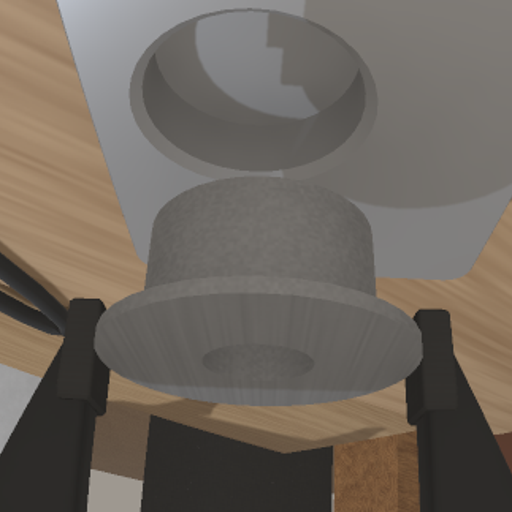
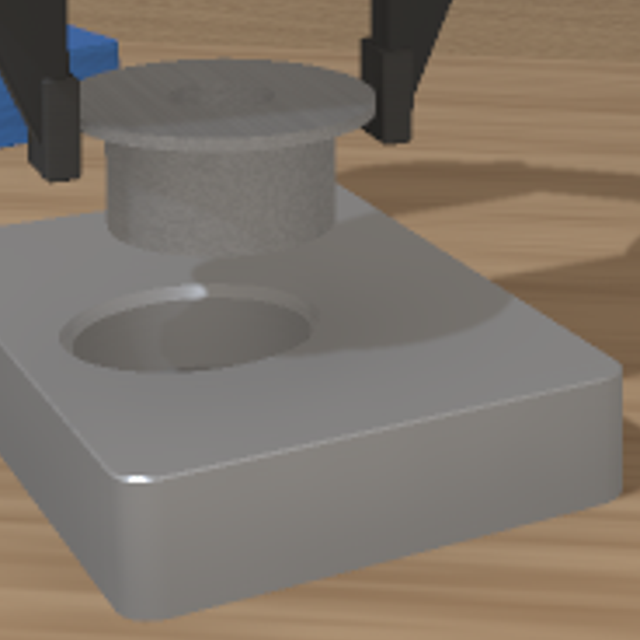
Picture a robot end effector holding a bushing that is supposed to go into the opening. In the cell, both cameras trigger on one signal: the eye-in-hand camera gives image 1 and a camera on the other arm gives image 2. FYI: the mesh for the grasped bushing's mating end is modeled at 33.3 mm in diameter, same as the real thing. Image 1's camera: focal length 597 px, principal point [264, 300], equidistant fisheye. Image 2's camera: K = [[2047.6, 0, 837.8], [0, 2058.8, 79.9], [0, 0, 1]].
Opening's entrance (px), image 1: [252, 109]
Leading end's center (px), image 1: [261, 242]
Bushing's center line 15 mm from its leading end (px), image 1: [259, 334]
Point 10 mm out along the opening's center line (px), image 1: [248, 156]
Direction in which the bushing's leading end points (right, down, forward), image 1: [0.02, -0.90, 0.43]
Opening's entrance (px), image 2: [193, 325]
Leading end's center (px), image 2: [222, 219]
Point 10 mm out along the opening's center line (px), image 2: [190, 264]
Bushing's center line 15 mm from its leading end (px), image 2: [222, 124]
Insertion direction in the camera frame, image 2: [-0.03, 0.97, 0.23]
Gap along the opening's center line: 19.4 mm
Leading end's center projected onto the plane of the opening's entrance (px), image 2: [227, 340]
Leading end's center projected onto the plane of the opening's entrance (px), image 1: [267, 147]
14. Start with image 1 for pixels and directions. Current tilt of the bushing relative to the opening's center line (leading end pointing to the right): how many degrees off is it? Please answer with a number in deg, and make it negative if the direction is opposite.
-1
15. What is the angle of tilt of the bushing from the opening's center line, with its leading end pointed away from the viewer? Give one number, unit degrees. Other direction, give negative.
-2
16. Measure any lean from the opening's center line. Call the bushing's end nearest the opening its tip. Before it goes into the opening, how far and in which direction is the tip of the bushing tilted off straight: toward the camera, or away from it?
2° toward the camera
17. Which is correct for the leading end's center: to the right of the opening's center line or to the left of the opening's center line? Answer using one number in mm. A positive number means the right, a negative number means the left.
2.8
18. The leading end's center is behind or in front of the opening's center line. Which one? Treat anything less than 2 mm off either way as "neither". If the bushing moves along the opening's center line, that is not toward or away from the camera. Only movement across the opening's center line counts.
Behind
